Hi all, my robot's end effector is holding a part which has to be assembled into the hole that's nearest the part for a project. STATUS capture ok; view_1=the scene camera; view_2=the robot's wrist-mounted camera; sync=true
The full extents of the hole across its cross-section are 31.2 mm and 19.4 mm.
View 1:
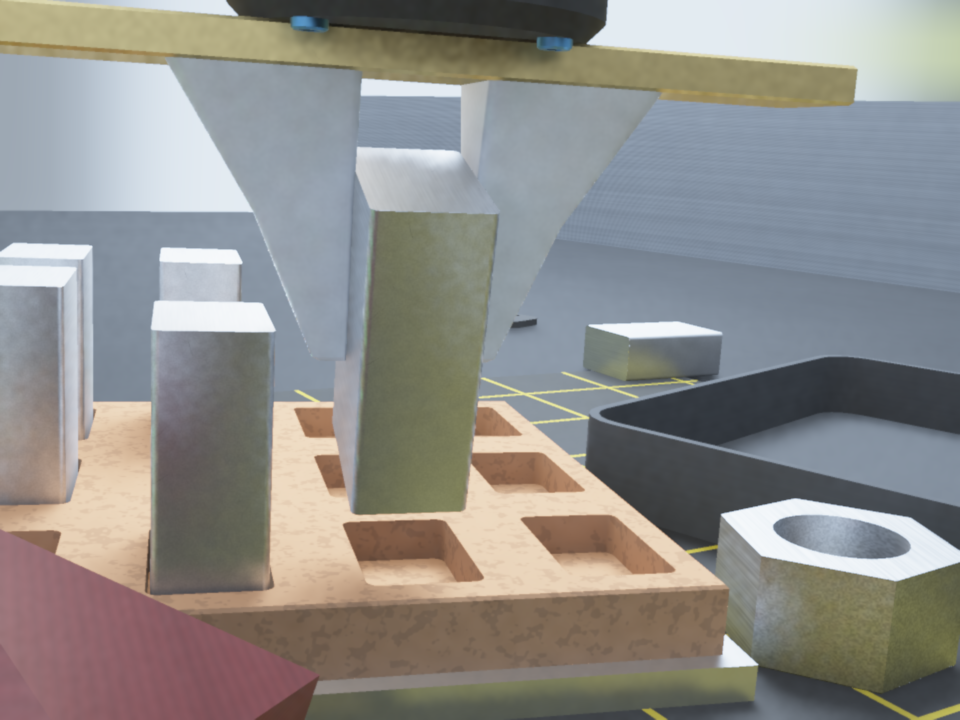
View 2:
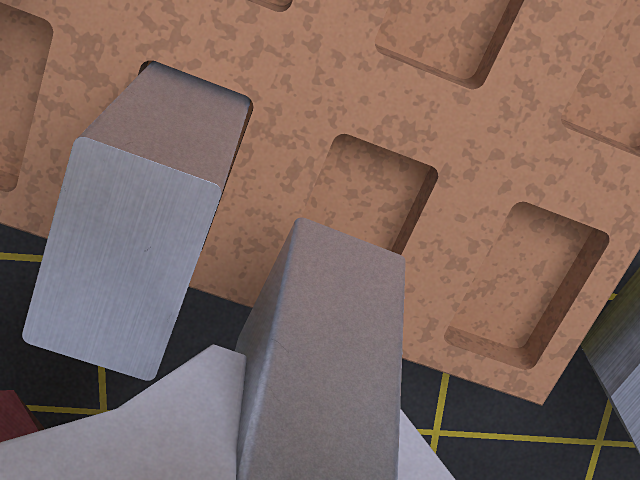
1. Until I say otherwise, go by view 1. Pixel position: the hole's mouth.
(409, 549)
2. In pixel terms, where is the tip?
(395, 462)
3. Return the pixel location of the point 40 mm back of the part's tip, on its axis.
(414, 229)
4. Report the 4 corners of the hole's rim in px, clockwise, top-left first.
(340, 521), (444, 518), (487, 581), (367, 586)
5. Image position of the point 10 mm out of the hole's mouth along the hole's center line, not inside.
(412, 493)
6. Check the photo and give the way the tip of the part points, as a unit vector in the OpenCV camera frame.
[-0.10, 0.90, 0.43]
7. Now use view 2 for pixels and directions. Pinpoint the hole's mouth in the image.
(355, 229)
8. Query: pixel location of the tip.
(316, 302)
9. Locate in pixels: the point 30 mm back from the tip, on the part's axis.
(290, 460)
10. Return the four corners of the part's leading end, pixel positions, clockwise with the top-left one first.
(297, 214), (408, 257), (333, 376), (236, 341)
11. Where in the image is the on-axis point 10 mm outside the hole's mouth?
(357, 253)
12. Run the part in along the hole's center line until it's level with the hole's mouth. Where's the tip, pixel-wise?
(316, 254)
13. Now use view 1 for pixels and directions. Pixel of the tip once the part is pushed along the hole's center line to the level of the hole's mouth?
(391, 565)
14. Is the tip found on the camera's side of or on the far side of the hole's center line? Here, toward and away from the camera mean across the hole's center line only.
Camera's side
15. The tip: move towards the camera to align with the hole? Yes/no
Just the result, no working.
No
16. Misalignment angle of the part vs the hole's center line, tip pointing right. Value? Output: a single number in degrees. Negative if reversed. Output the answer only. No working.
-2
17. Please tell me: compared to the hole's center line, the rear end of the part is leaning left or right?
Right
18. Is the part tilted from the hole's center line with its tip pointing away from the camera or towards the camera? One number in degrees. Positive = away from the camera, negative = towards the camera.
15
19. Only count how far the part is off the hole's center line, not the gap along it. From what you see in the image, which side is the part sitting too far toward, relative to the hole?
The left
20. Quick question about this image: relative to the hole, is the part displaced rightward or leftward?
It's displaced leftward.
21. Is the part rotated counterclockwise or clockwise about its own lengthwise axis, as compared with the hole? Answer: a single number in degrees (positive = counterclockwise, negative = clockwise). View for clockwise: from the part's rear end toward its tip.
-1
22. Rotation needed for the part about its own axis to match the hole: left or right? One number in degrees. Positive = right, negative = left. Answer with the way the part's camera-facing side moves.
1
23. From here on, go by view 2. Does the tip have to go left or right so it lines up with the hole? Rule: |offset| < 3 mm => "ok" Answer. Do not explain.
Right
